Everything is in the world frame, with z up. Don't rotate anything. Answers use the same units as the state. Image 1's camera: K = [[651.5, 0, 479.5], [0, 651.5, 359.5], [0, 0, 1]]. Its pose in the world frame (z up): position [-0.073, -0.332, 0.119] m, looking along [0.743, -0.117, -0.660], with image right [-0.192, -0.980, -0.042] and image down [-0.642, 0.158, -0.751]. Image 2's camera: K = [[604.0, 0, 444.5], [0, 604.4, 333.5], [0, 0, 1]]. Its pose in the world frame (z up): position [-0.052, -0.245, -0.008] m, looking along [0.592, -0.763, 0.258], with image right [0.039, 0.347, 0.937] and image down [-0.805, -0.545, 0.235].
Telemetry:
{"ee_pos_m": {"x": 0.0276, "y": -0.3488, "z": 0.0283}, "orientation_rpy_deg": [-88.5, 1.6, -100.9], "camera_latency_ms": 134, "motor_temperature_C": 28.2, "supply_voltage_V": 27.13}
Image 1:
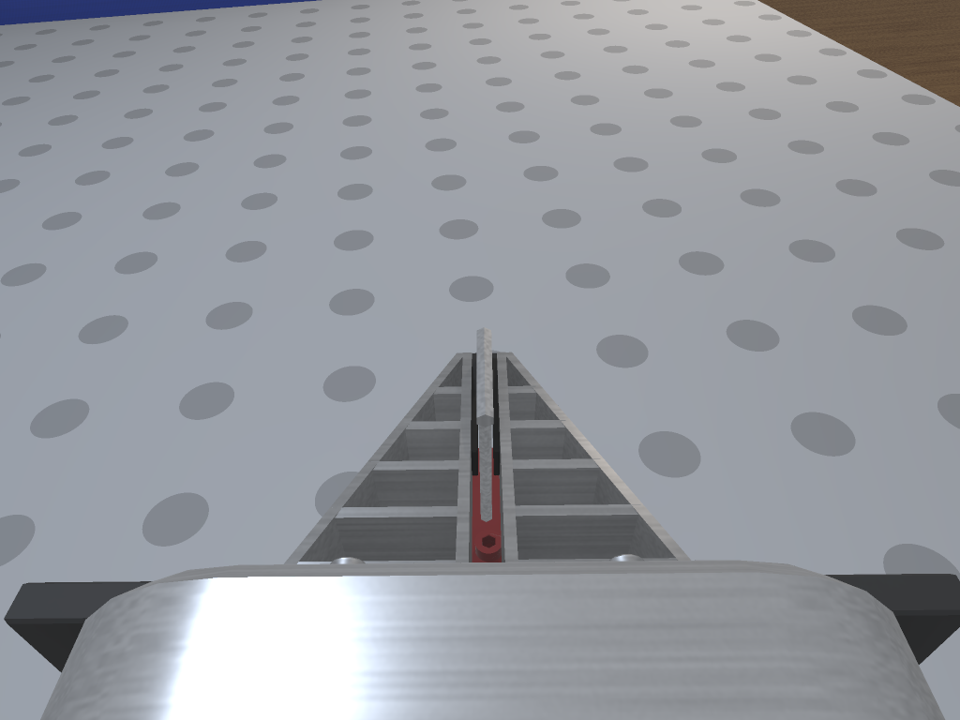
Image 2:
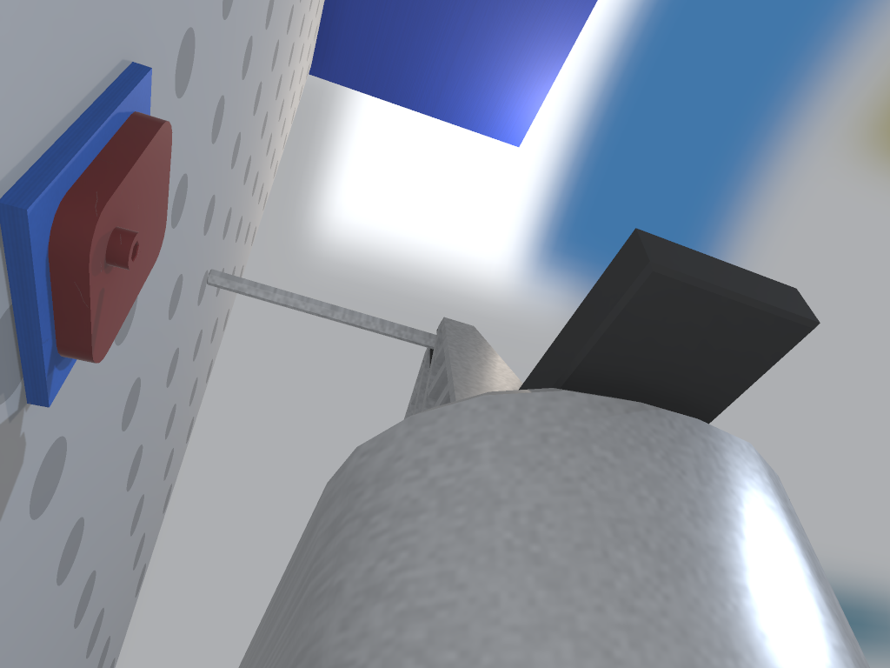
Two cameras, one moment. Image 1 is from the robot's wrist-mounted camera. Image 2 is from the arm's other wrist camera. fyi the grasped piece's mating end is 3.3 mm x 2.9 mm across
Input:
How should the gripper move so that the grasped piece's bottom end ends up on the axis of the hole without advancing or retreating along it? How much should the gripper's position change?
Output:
{"x": 0.0021, "y": -0.0006, "z": 0.0000}
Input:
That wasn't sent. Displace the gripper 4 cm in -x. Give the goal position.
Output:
{"x": -0.0124, "y": -0.3488, "z": 0.0283}
